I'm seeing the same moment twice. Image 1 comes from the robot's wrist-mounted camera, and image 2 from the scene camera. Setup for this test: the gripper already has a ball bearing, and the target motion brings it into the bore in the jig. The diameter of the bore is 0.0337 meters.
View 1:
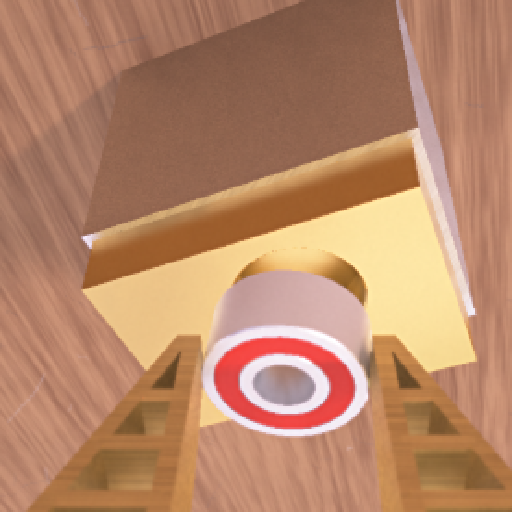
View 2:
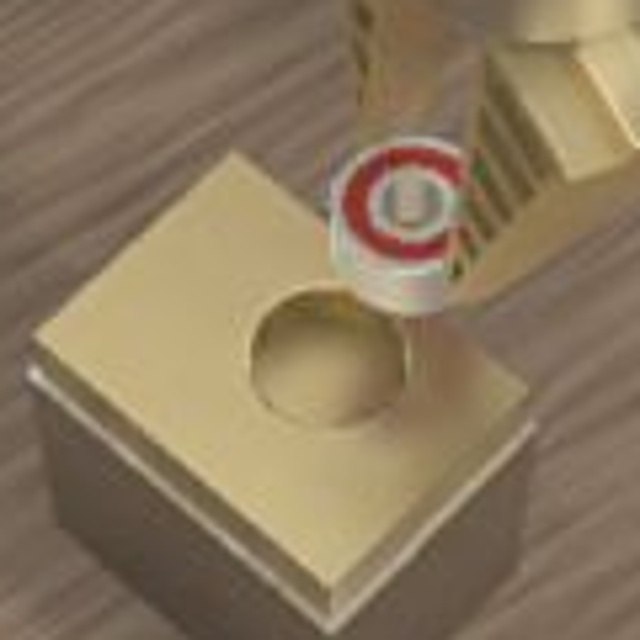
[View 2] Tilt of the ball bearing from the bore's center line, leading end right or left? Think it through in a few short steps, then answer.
Leading end at (412, 246)
10 mm back along its center line: (412, 218)
If it were straight, that would be at (413, 222)
The difference has a component of 1.6 px left
At about 4.93 px/mm, that's 1.6 / 4.93 = 0.3 mm
Its rear end leans asin(0.3 / 10) = 2° that way, so its leading end points right
Final answer: Right
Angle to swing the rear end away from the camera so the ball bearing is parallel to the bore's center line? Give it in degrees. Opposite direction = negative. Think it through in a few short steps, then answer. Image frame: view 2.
Leading end at (412, 246)
10 mm back along its center line: (412, 218)
If it were straight, that would be at (413, 222)
The difference has a component of 4.2 px away from the camera
At about 4.31 px/mm, that's 4.2 / 4.31 = 1.0 mm
Its rear end leans asin(1.0 / 10) = 6° that way, so its leading end points towards the camera
Final answer: -6
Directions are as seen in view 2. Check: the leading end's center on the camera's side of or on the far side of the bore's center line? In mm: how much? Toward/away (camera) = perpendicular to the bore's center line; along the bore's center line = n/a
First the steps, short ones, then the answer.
View 2: leading end at (412, 246), bore at (327, 355)
View 1: leading end at (291, 329), bore at (298, 300)
Let g be the gap along the axis, d the offset away from view 2's camera, and s the offset to the right in view 2
s ≈ 17.0 mm
In view 2 it looks 22.6 mm out along the axis: 0.45 g + 0.89 d - 0.02 s = 22.6
In view 1 it looks 6.1 mm out along the axis: 0.71 g - 0.34 d - 0.62 s = 6.1
Solving: g = 28.8 mm, d = 11.2 mm
Final answer: Far side, 11.2 mm
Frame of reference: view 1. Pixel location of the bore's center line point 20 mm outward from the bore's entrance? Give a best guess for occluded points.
(299, 360)
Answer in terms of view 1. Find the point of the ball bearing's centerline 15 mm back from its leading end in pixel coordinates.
(284, 383)
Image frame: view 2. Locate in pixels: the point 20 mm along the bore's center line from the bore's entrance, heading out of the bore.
(327, 312)
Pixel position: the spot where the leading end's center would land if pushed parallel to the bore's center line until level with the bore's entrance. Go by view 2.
(408, 310)
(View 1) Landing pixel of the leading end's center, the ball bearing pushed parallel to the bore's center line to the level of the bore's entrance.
(291, 238)
